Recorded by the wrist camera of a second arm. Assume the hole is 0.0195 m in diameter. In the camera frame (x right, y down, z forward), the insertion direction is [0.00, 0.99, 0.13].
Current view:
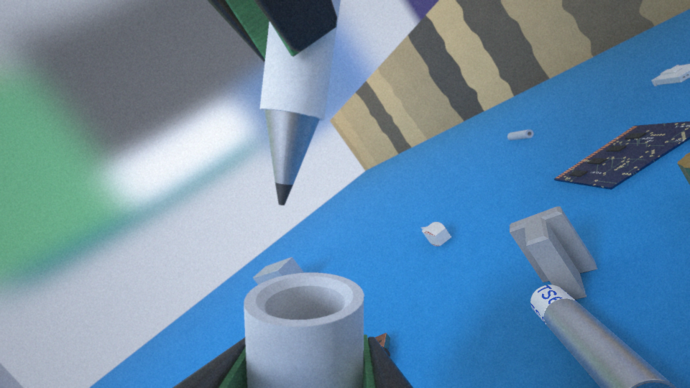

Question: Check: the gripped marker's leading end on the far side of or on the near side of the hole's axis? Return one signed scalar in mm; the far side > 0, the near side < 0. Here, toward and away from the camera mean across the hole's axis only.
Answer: 14
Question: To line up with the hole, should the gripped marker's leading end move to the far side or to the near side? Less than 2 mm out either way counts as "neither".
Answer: near side
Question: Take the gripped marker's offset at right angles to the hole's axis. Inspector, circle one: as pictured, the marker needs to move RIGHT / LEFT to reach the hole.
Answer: Right
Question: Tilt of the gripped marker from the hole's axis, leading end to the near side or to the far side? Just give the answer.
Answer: far side
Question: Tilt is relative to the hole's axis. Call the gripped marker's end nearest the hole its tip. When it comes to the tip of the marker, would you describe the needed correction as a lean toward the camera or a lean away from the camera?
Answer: Toward
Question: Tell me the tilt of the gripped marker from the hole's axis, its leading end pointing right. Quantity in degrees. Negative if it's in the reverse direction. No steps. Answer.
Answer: -8.3
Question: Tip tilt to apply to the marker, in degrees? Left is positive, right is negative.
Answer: -8.3°
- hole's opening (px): [305, 294]
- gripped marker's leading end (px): [281, 204]
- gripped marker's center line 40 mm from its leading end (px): [299, 55]
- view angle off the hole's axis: 65.0°
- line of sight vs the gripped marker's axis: 78.8°
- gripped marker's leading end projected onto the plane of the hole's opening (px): [283, 274]
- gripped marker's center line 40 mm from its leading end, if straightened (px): [277, 54]
